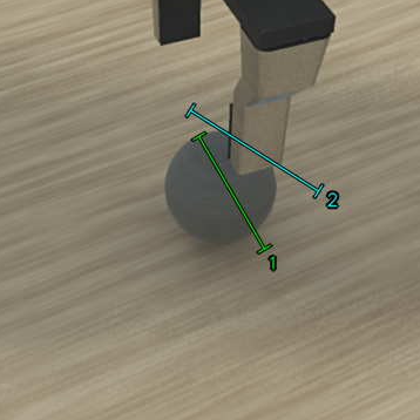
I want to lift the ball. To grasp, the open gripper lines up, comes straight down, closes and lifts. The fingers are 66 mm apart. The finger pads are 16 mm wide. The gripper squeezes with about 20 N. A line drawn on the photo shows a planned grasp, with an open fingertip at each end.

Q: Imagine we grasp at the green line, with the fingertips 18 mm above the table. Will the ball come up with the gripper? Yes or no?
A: Yes
